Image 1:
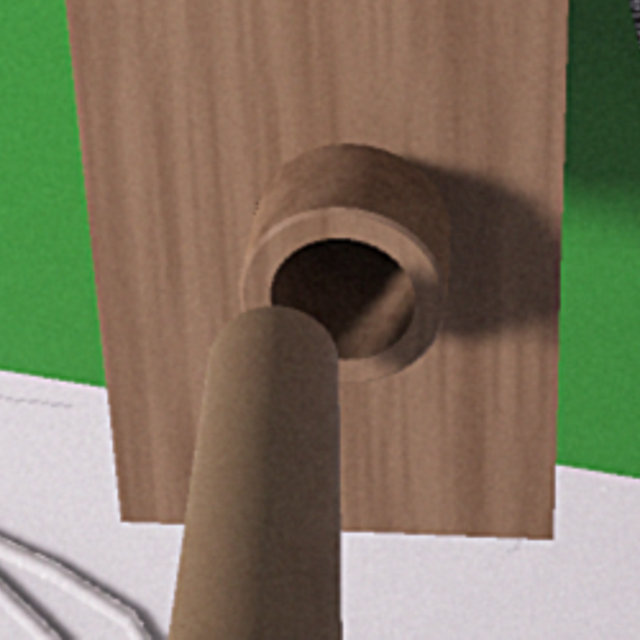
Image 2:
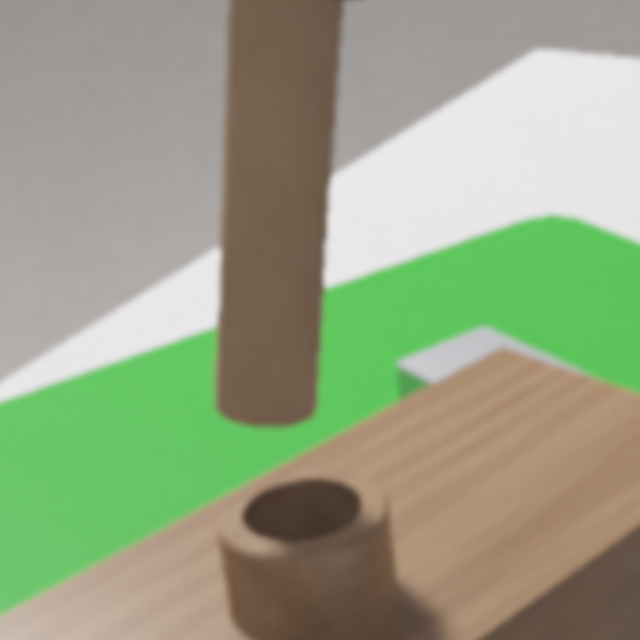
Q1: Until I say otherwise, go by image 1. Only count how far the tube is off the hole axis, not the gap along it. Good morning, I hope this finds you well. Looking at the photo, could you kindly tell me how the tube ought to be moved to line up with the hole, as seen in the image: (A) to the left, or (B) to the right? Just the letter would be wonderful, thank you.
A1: B
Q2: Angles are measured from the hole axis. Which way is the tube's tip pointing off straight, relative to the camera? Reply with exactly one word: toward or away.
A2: away
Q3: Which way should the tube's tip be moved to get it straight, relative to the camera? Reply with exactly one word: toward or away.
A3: toward
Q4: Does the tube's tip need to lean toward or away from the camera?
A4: It needs to lean toward the camera.
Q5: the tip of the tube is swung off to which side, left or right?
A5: left
